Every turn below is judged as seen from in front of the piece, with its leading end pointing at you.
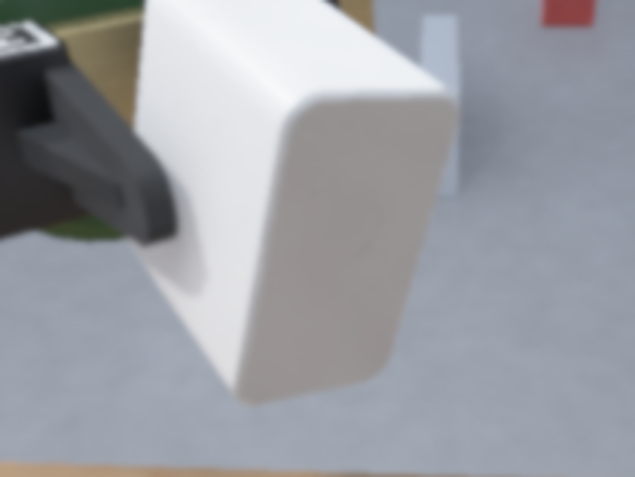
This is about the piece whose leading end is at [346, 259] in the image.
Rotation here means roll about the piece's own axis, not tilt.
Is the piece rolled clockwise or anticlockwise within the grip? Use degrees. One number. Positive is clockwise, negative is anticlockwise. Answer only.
12

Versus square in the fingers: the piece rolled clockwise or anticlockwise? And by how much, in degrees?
Clockwise, 12°

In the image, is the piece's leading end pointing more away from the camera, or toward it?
Toward
